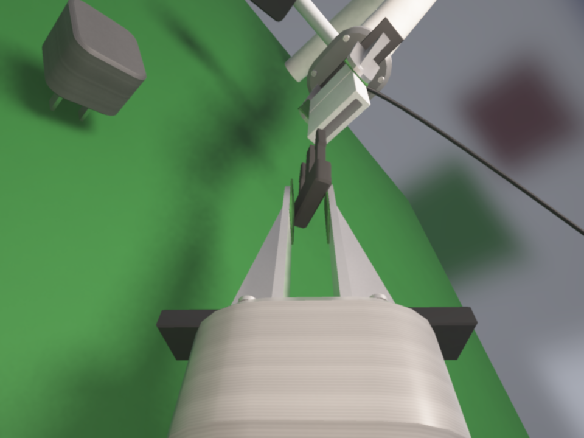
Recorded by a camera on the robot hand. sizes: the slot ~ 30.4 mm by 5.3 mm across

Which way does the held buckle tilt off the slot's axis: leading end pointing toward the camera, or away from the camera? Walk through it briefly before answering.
If it were straight, the held buckle would be seen about 30° from end-on
It's seen about 36° from end-on
Its back end leans 36 - 30 = 6° away from the camera, so its leading end points toward the camera
Final answer: toward
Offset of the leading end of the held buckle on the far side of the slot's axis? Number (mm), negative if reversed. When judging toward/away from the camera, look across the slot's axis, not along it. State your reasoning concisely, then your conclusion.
Leading end at (312, 149), slot at (337, 121)
Gap along the axis ≈ 5.2 mm
Pushed straight in, it lands at (312, 144)
Its miss has a component of 21.8 px away from the camera
Scale that way ≈ 1.68 px/mm
Offset = 21.8 / 1.68 = 13.0 mm
Final answer: 13.0
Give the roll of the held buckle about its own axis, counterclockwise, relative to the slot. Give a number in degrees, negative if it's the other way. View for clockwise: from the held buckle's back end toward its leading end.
23
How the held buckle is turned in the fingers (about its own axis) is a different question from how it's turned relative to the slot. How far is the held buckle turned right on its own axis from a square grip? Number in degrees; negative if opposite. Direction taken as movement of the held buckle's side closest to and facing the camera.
22
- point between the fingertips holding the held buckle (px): (309, 194)
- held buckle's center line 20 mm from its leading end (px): (311, 172)
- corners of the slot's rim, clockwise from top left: (313, 137), (356, 97), (363, 105), (320, 143)
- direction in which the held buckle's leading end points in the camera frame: [0.07, -0.74, 0.66]
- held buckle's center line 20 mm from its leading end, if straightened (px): (311, 169)
